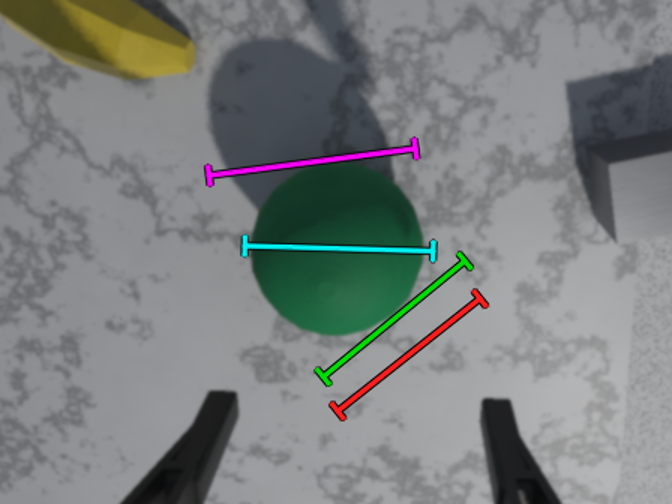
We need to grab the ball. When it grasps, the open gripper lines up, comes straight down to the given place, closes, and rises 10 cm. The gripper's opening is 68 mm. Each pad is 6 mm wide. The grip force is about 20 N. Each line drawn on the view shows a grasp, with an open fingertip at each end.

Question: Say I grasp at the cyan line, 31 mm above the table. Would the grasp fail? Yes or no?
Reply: No
